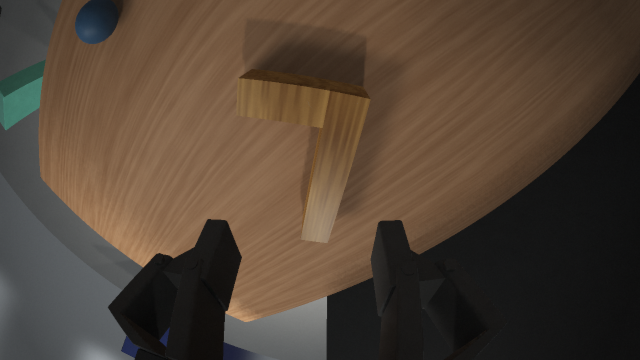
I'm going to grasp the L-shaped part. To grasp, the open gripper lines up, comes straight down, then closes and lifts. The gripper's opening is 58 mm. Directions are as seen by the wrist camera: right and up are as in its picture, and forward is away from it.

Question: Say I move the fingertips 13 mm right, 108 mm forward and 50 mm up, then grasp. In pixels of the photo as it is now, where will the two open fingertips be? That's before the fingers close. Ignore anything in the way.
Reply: [293, 151] and [361, 150]

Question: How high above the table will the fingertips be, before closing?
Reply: 8 mm

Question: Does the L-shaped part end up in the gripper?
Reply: Yes

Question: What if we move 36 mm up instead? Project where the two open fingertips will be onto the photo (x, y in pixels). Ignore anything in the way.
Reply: [234, 156] and [374, 154]

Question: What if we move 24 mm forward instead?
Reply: [250, 229] and [363, 230]
